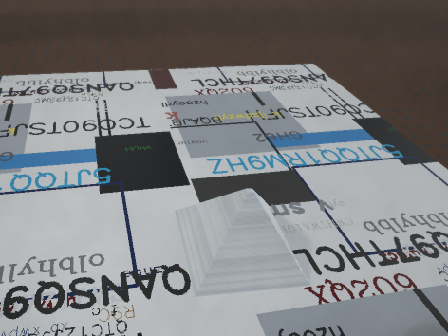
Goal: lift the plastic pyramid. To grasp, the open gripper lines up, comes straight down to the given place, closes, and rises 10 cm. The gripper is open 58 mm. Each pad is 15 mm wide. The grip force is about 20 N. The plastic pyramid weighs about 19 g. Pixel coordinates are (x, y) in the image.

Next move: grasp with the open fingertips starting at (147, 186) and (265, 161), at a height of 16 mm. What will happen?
The fingers miss it, and close on air.
